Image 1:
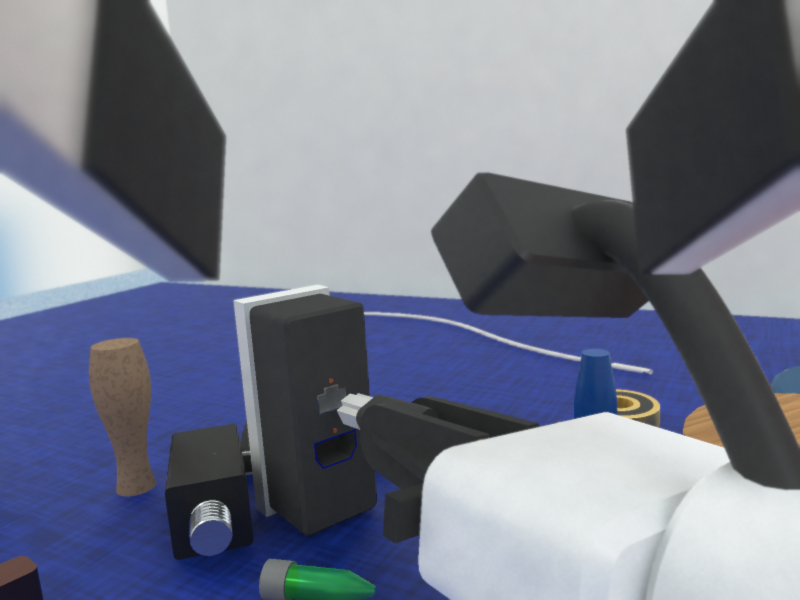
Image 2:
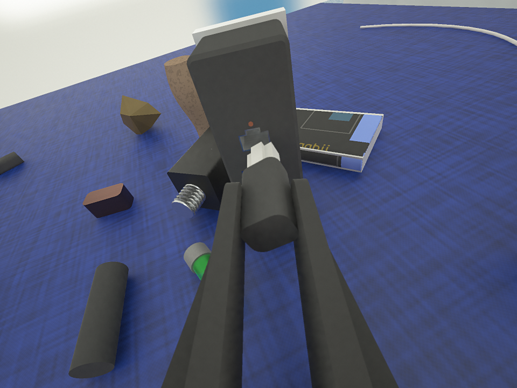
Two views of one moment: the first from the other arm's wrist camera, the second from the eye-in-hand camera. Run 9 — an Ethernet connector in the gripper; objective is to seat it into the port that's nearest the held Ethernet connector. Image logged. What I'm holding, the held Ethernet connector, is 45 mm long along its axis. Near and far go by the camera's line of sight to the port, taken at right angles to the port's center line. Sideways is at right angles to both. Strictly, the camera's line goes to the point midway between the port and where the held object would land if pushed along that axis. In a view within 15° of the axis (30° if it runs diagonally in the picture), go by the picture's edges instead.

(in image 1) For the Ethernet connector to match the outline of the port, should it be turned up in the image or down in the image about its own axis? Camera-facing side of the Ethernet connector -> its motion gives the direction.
Up
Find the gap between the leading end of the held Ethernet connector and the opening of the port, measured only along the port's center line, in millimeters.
8.4 mm
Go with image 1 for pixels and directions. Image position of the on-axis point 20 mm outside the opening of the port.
[360, 413]
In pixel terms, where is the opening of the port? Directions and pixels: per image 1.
[332, 400]
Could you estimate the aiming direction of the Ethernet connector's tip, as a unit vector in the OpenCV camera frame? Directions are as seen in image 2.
[-0.03, -0.63, 0.77]
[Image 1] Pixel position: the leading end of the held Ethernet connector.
[350, 408]
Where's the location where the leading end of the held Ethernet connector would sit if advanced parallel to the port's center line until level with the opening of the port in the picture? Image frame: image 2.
[262, 143]
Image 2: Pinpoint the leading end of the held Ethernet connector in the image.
[263, 154]
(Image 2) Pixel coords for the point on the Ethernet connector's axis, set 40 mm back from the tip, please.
[268, 223]
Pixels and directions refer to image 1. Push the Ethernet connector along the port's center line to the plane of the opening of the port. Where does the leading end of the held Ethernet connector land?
[338, 403]
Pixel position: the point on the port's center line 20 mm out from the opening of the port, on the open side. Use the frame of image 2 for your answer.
[255, 169]
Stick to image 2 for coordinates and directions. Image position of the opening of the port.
[255, 141]
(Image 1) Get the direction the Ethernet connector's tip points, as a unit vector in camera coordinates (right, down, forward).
[-0.63, -0.06, 0.77]
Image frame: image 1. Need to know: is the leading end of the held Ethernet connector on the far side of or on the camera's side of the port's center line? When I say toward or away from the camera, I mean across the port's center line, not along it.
Far side
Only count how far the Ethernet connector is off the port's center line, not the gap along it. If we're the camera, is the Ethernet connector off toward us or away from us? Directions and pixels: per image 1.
away from us
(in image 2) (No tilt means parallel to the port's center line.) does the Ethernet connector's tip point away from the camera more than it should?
yes
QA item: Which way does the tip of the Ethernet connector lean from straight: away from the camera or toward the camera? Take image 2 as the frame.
The tip leans 4° away from the camera.
